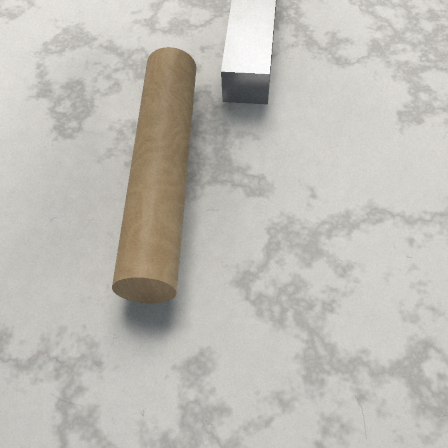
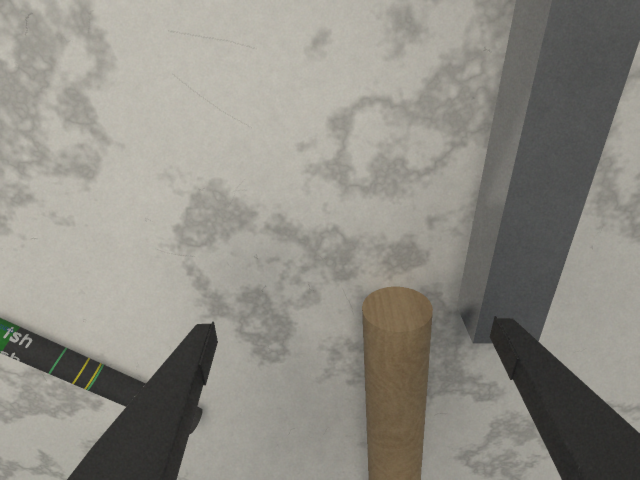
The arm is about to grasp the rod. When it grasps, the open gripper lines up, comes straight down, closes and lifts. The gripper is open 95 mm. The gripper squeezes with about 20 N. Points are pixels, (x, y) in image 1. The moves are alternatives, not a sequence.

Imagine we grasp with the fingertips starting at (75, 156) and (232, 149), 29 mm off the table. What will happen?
It slips out of the fingers as they lift.

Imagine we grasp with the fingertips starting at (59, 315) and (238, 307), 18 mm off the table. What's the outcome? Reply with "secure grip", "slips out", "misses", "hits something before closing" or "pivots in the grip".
misses

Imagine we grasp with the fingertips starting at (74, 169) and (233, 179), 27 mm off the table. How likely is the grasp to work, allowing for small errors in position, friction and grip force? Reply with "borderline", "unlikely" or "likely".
borderline

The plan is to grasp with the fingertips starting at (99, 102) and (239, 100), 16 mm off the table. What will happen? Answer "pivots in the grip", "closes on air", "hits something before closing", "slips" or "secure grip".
secure grip

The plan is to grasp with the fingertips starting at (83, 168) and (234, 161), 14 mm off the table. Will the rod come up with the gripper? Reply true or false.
true

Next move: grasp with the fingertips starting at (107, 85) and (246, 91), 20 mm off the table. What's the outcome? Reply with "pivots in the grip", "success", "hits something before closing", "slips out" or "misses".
success

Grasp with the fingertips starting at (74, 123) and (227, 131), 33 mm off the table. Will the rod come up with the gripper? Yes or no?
No

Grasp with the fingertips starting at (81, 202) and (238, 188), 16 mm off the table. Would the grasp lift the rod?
Yes

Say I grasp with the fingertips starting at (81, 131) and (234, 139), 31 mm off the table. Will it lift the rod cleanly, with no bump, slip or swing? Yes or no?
No

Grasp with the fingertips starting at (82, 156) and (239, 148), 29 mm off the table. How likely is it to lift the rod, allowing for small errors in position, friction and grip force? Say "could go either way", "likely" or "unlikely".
unlikely

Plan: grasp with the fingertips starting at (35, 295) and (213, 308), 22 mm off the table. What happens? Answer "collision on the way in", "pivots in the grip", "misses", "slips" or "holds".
misses

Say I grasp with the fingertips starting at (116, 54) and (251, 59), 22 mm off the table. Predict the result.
A finger hits the steel bar on the way in.
